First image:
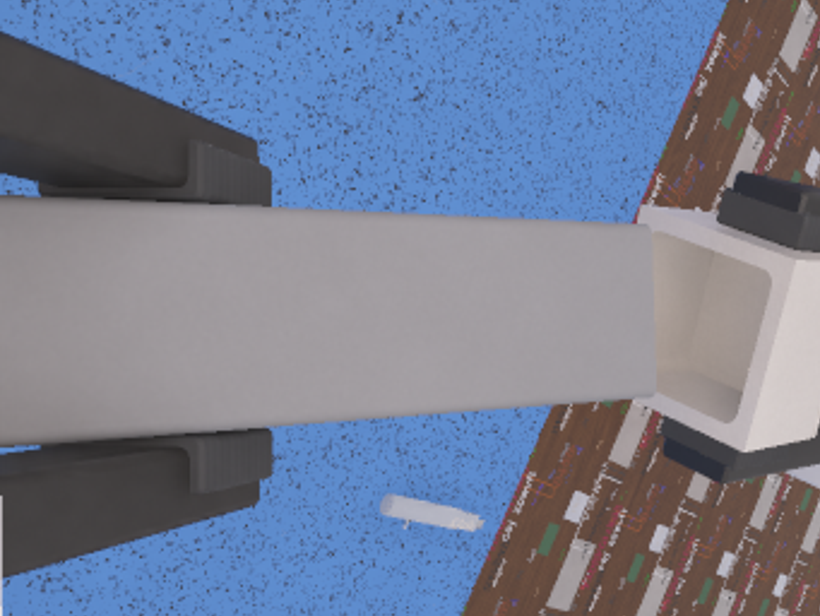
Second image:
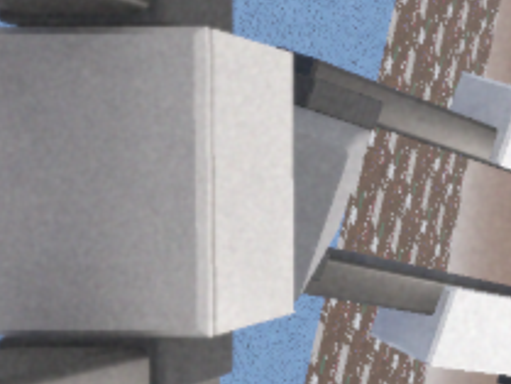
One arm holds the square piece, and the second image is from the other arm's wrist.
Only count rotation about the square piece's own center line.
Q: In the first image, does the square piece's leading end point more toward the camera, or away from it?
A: Away
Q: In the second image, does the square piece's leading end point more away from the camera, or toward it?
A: Toward
